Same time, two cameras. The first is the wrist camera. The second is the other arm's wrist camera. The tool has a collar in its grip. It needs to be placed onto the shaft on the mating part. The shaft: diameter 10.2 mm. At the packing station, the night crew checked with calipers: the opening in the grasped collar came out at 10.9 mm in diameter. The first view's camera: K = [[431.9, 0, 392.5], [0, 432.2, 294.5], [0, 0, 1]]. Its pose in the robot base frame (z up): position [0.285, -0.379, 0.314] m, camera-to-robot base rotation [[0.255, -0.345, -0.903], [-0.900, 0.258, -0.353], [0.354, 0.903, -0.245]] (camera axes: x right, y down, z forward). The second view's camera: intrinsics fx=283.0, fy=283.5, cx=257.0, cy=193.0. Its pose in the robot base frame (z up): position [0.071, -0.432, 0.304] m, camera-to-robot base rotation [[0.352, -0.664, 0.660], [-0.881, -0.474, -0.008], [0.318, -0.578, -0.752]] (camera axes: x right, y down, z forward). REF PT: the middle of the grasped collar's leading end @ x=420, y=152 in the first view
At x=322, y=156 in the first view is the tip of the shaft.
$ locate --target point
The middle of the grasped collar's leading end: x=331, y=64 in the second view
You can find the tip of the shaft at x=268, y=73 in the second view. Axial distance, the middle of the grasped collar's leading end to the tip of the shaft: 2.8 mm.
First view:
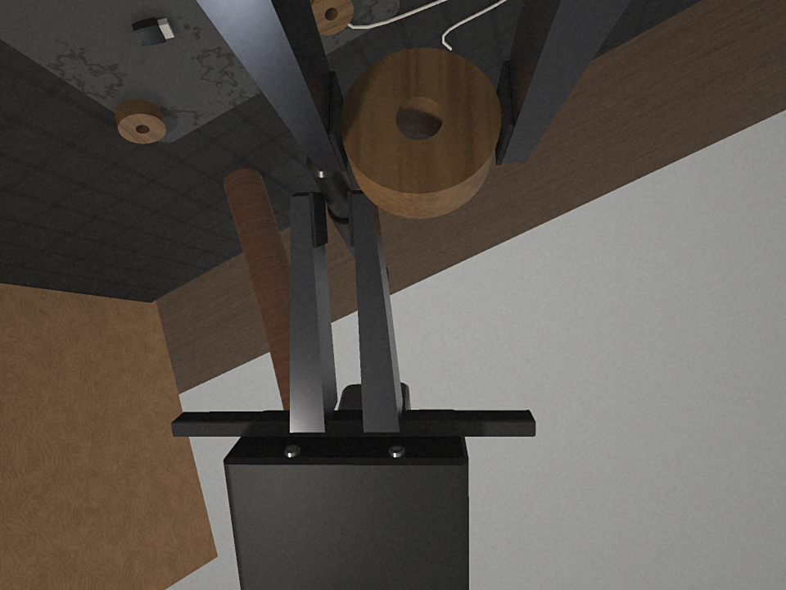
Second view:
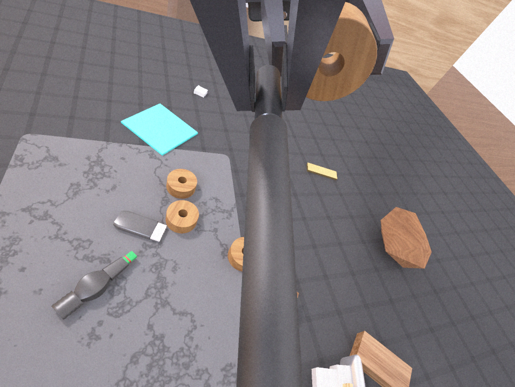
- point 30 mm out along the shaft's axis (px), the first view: x=288, y=83
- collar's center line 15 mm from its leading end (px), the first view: x=419, y=118
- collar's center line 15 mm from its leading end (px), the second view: x=327, y=46
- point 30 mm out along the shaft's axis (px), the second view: x=268, y=38
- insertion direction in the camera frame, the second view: [-0.02, 0.81, -0.58]
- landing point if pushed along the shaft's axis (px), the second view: x=332, y=68
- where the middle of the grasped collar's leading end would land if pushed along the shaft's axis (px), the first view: x=420, y=158
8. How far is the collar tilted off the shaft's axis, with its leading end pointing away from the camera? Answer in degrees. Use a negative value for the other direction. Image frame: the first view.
0
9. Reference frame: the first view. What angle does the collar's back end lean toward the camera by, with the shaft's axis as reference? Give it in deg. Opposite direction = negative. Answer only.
0
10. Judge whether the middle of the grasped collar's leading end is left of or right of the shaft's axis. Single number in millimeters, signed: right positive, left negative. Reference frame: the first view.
25.7
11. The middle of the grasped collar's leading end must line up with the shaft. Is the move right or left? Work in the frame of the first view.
left
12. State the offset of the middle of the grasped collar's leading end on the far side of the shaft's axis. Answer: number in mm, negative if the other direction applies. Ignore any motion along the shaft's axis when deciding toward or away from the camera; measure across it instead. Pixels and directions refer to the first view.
-7.6
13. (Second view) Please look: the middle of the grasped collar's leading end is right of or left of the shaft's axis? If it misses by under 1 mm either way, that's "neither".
right
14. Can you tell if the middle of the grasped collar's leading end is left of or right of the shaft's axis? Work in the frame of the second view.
right
